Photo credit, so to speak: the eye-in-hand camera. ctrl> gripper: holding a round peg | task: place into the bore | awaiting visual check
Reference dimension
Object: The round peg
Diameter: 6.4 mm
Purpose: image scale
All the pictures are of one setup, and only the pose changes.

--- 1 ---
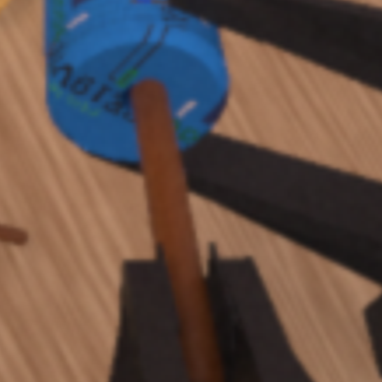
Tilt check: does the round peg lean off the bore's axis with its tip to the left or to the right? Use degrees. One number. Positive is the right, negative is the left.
-2
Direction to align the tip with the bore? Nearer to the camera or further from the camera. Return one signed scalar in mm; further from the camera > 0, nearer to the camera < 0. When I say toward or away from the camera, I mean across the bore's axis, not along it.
1.7
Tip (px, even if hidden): [148, 91]
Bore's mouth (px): [140, 98]
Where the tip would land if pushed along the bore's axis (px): [148, 89]

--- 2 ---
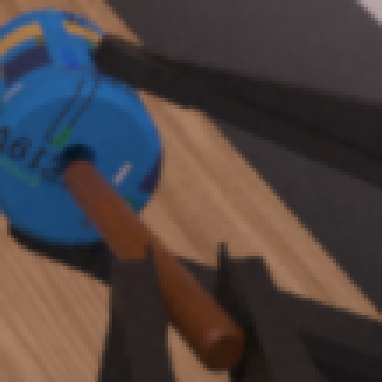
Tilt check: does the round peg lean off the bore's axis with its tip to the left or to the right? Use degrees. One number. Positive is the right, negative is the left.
-8
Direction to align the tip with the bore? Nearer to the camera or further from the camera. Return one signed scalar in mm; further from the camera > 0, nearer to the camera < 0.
-1.5
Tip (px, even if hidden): [79, 177]
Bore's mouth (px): [77, 161]
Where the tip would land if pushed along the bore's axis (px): [76, 169]

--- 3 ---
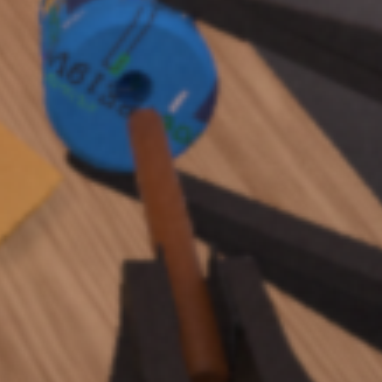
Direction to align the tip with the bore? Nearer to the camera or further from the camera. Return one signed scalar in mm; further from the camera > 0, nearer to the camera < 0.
-2.6
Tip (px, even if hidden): [144, 122]
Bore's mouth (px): [133, 88]
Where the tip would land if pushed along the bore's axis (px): [138, 100]

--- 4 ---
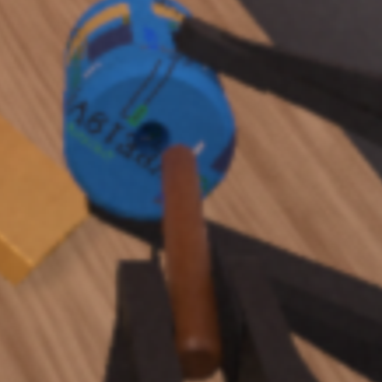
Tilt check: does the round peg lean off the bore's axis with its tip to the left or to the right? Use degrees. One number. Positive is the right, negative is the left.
3
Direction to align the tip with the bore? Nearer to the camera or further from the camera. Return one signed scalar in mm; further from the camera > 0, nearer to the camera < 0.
-1.2
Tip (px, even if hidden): [178, 159]
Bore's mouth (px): [151, 138]
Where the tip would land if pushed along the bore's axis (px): [174, 140]

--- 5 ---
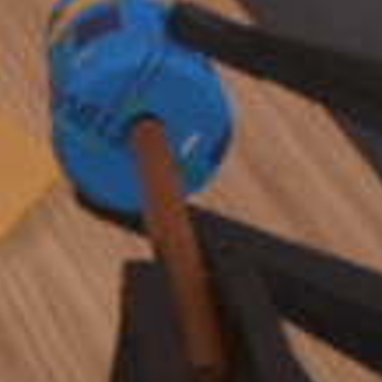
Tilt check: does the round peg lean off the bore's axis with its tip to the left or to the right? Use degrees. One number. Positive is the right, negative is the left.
0
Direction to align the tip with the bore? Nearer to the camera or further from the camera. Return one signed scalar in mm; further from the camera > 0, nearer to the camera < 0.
0.0
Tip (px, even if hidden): [145, 133]
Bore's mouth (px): [144, 130]
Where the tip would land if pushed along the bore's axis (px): [144, 130]
